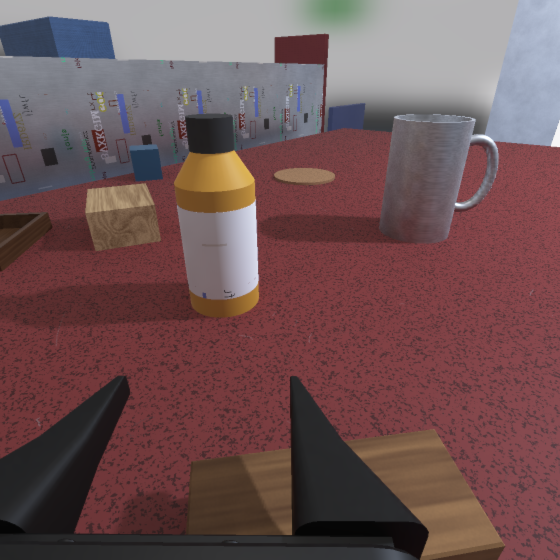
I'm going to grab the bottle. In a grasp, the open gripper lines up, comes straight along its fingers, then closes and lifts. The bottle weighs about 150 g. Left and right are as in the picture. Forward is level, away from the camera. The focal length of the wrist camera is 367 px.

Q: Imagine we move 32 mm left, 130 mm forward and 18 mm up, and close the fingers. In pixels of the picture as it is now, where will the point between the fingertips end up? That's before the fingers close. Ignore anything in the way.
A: (191, 218)

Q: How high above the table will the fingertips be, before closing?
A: 66 mm

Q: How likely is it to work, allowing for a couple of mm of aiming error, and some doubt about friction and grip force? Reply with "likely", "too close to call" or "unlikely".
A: unlikely

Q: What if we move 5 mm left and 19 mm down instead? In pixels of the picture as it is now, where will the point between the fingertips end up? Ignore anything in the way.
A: (200, 418)

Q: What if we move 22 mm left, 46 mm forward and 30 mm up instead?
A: (169, 259)

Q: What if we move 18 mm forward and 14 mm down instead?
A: (219, 377)

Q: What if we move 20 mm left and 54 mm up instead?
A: (125, 254)

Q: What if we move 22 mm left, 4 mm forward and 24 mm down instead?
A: (162, 419)
